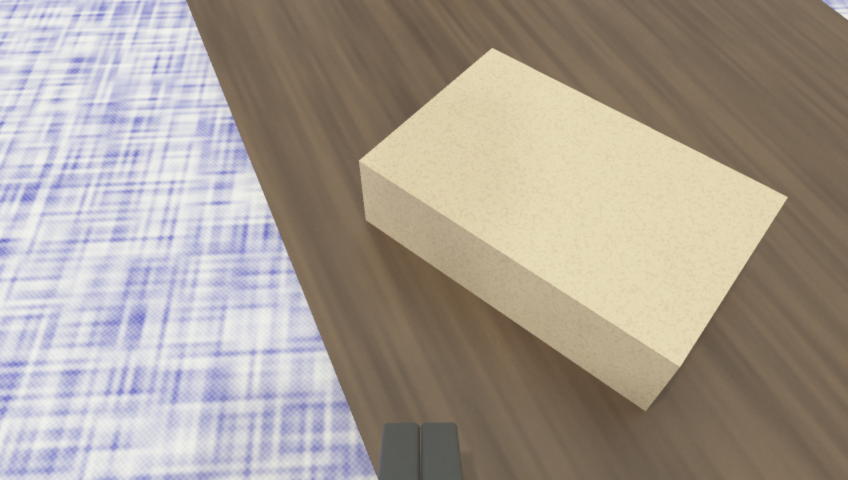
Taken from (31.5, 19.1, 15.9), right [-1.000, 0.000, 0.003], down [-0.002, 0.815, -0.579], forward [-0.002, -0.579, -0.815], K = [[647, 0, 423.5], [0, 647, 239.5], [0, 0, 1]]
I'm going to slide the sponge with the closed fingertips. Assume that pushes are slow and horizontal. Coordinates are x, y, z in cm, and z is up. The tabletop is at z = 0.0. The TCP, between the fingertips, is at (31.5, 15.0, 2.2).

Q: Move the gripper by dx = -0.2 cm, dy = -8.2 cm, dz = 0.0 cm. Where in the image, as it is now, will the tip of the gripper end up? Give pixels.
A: (427, 169)

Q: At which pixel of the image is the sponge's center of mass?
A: (560, 209)

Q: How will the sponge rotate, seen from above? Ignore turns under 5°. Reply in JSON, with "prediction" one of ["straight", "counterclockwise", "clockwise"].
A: {"prediction": "clockwise"}

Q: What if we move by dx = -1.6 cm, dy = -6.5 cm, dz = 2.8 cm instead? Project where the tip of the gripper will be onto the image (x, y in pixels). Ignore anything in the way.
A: (491, 143)
